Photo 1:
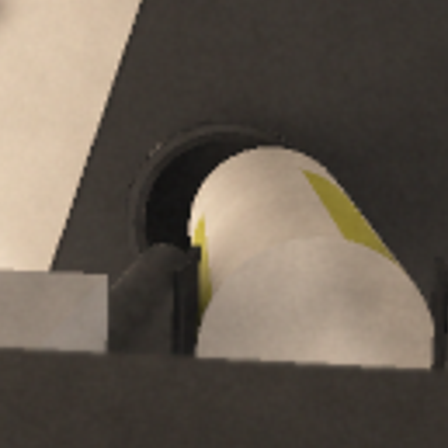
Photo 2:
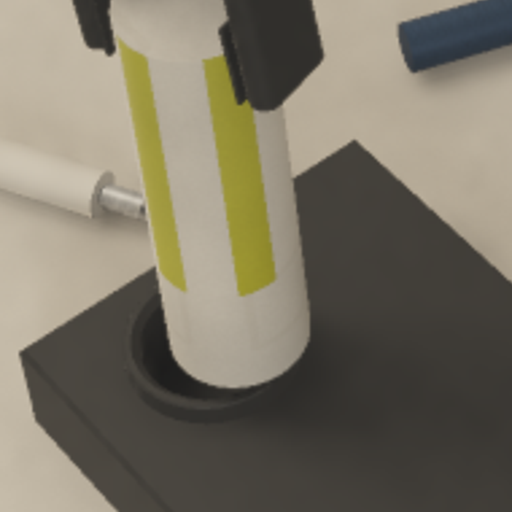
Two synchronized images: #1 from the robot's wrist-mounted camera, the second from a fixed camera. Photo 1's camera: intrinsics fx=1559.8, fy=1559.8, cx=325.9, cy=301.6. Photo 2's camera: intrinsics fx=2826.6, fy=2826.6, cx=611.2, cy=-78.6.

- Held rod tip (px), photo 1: (270, 227)
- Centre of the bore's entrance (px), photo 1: (226, 223)
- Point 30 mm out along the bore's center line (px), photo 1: (232, 255)
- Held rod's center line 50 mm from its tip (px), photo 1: (292, 287)
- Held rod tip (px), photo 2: (240, 330)
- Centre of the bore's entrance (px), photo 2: (211, 334)
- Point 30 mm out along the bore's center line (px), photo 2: (195, 234)
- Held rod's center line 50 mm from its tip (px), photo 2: (213, 155)
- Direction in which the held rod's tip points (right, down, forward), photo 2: [0.00, 0.72, 0.70]
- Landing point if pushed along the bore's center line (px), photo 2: (242, 348)
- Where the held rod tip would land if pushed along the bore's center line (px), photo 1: (268, 222)
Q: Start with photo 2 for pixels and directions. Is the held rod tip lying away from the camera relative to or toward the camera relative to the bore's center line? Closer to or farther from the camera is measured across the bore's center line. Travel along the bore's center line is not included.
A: Toward
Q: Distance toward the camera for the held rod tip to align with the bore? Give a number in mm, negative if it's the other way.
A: -5
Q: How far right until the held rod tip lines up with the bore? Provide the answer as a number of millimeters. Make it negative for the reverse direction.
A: -5
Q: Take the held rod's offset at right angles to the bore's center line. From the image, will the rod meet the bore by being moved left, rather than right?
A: Yes
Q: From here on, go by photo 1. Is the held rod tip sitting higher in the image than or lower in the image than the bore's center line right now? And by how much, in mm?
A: 0 mm
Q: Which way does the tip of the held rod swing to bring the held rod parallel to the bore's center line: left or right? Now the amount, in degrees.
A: 0 deg
